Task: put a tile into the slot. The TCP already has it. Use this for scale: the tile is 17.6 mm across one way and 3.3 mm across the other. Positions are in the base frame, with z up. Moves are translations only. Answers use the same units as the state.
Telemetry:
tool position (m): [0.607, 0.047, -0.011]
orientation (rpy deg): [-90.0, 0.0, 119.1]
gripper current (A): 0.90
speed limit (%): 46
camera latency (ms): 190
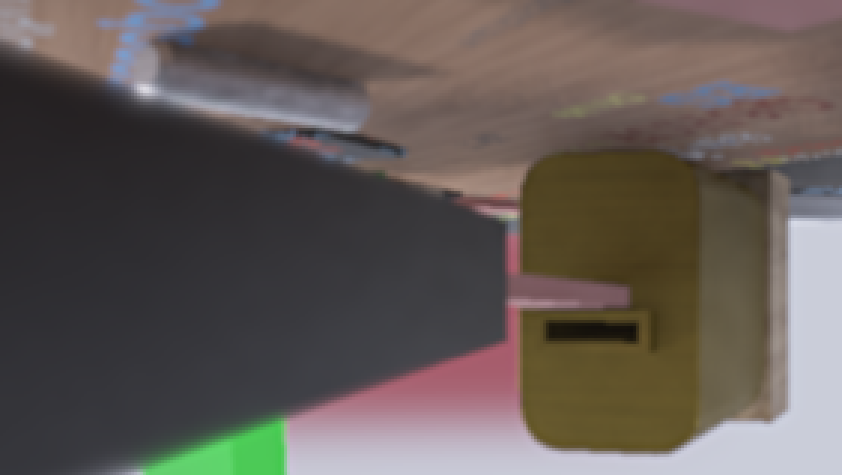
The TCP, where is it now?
[0.607, 0.047, -0.011]
